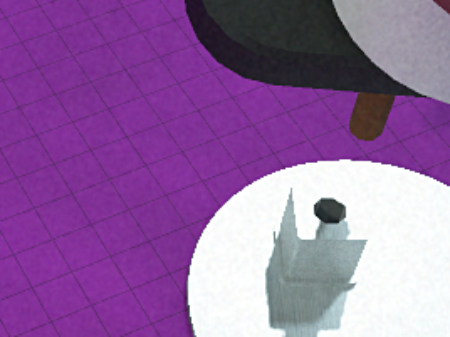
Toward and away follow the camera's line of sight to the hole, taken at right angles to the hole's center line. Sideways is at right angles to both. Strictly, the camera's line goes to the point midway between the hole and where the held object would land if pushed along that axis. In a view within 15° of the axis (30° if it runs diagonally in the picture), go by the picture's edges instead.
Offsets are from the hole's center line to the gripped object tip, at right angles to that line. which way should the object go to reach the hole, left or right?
left
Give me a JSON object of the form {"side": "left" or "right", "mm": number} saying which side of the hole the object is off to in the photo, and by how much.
{"side": "right", "mm": 2}
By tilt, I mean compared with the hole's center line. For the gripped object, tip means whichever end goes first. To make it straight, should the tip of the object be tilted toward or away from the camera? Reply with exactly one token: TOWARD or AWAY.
TOWARD
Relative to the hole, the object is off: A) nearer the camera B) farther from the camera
B
